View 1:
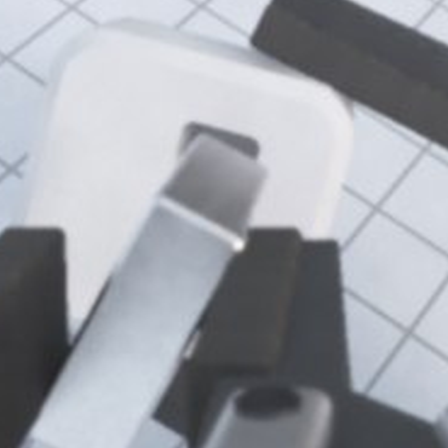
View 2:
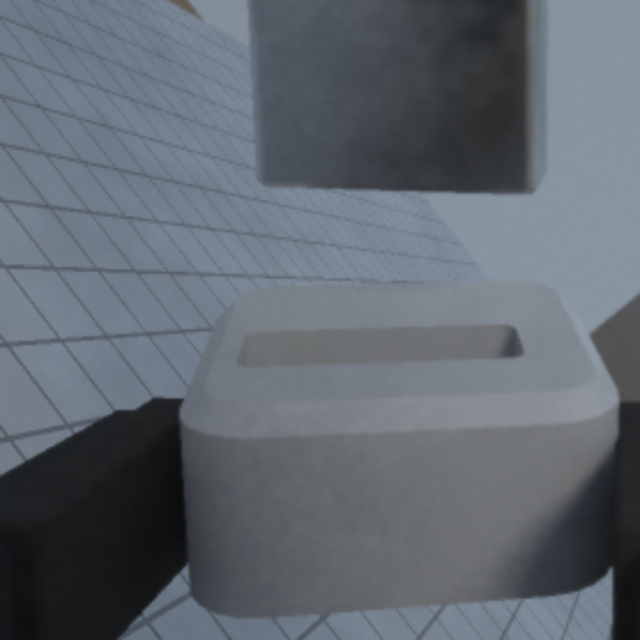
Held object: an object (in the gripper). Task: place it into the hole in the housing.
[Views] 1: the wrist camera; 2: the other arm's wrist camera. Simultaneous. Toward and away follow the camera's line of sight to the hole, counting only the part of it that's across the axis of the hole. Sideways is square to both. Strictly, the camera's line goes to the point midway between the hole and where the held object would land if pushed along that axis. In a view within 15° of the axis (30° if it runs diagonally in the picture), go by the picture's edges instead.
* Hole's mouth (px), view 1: (197, 229)
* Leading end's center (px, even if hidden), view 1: (183, 247)
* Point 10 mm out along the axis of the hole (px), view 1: (186, 248)
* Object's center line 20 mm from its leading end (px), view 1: (155, 299)
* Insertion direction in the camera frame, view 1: [0.00, -0.13, 0.99]
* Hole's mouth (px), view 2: (383, 344)
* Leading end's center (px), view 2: (405, 182)
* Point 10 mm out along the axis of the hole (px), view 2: (382, 252)
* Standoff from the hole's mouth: 17.5 mm
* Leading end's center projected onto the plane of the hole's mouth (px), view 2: (407, 344)
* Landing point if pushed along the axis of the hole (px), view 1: (202, 212)

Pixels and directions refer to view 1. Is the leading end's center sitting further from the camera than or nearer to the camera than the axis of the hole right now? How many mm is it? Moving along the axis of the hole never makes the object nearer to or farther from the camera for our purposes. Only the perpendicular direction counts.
2.4 mm nearer

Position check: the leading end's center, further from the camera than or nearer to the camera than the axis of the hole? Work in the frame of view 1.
Nearer

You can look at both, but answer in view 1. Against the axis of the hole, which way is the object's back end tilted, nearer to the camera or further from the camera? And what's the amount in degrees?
1° further

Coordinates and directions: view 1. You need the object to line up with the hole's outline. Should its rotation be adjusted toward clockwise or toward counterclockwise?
It should be adjusted toward counterclockwise.

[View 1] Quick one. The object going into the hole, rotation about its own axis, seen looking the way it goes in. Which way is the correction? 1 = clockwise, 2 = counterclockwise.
2

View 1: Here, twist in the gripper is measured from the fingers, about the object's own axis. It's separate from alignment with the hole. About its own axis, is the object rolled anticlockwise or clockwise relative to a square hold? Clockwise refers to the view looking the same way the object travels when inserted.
Clockwise
